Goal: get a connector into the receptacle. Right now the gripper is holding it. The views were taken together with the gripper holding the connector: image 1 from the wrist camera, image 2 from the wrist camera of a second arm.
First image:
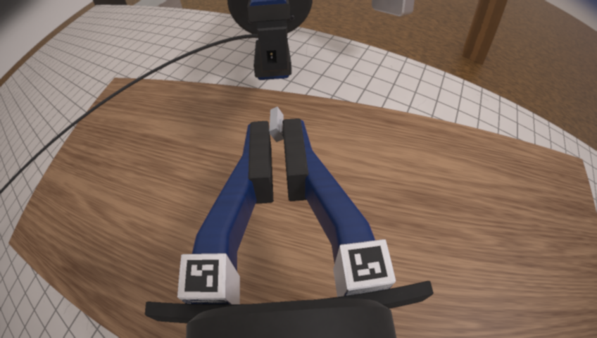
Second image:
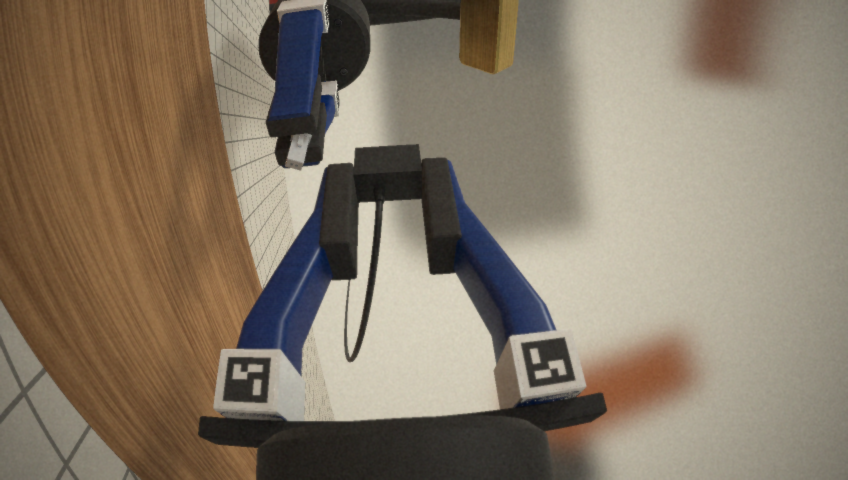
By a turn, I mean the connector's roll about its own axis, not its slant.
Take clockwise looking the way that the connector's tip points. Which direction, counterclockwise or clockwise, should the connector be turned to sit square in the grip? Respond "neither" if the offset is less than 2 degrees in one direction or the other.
clockwise
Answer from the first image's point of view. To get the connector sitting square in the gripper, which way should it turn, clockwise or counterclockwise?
clockwise
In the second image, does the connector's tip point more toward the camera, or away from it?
toward
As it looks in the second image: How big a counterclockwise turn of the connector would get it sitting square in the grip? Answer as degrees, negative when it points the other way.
26
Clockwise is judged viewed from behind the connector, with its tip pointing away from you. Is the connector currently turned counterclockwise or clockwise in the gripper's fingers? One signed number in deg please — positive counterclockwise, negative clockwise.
26
